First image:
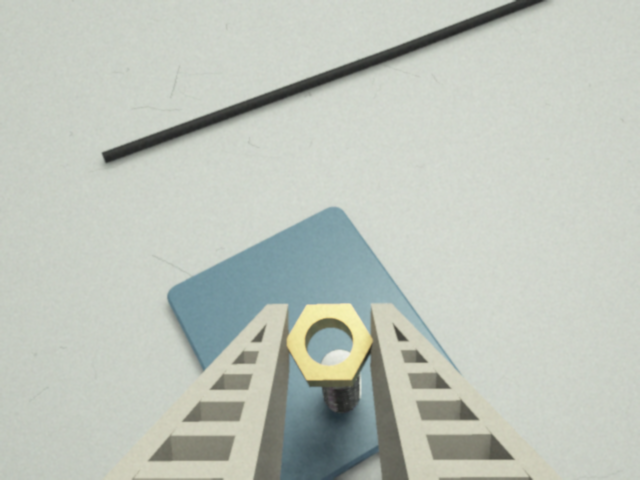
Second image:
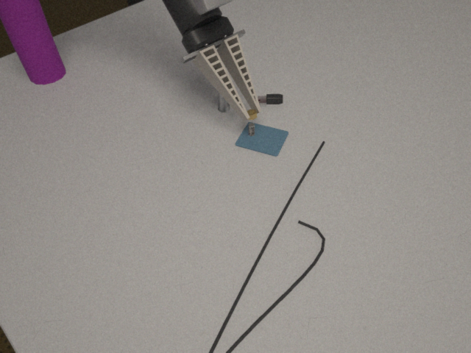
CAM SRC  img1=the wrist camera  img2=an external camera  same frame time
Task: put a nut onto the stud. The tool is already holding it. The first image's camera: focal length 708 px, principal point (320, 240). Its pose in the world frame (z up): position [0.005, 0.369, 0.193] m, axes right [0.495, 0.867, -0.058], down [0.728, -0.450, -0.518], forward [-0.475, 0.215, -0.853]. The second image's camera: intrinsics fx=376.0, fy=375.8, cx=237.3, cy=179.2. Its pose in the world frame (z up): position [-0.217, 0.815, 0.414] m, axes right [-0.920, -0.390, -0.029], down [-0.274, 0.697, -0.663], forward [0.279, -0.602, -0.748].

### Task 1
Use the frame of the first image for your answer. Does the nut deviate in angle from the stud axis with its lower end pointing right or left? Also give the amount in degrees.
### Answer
1 degree right
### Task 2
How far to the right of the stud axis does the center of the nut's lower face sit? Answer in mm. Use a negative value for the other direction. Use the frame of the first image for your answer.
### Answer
-2
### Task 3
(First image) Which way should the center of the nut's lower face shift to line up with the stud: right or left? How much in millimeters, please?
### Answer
2 mm right
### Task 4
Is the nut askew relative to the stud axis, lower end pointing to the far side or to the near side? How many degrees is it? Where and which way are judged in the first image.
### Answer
9 degrees to the far side
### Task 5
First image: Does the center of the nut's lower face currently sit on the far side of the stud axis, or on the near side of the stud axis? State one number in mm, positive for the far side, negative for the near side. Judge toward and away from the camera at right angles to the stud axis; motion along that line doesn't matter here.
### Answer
-1
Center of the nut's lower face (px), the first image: (330, 350)
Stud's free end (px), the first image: (339, 367)
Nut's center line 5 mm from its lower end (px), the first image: (329, 345)
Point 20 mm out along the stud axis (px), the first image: (336, 333)
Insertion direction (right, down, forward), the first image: [0.06, 0.52, 0.85]
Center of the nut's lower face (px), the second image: (251, 116)
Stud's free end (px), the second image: (251, 124)
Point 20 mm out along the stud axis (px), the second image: (251, 114)
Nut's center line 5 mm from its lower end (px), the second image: (251, 114)
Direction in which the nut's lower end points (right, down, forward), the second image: [0.12, 0.75, 0.65]
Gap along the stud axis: 14 mm
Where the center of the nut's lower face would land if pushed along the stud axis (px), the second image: (251, 123)
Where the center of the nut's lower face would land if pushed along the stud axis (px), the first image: (333, 373)
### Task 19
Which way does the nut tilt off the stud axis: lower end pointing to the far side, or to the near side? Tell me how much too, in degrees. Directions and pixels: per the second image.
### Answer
7 degrees to the near side
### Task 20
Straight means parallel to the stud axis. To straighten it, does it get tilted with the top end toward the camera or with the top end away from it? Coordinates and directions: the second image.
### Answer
Top toward
